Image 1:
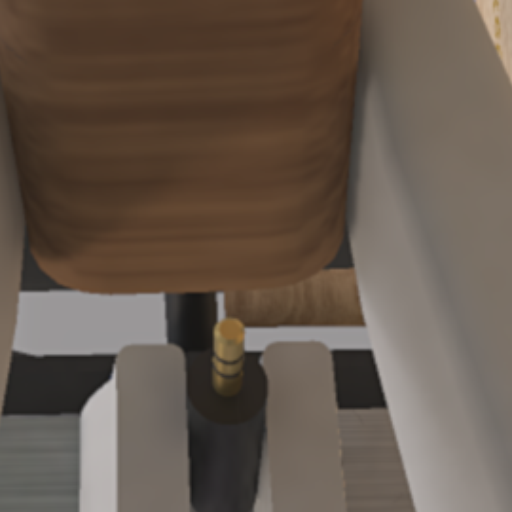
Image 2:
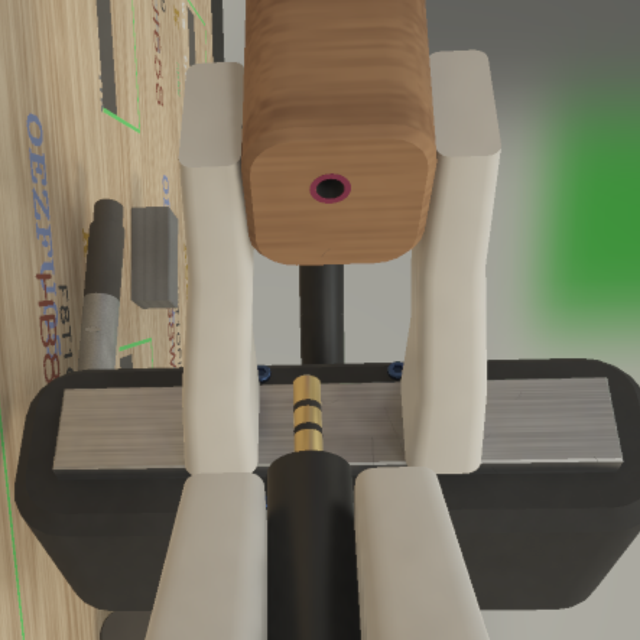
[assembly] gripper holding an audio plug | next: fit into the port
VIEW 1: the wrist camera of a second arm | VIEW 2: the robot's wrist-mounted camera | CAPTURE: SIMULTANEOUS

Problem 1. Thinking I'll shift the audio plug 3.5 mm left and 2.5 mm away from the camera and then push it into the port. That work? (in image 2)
Not yet. That move goes the wrong way. Swing the audio plug's rear end 9 degrees away from the camera, pivoting on its tip. Move the audio plug 3.5 mm right and 2.5 mm away from the camera. Then push it straight in.
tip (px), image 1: (229, 329)
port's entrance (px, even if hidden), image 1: (192, 141)
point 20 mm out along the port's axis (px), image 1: (197, 276)
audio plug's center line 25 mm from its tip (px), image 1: (225, 422)
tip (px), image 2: (306, 380)
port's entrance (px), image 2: (330, 188)
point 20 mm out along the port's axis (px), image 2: (332, 307)
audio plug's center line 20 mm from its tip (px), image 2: (310, 517)
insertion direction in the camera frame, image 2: [0.02, -0.94, 0.35]
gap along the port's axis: 32.6 mm
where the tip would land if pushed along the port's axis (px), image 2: (305, 177)
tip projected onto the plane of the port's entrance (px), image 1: (227, 121)
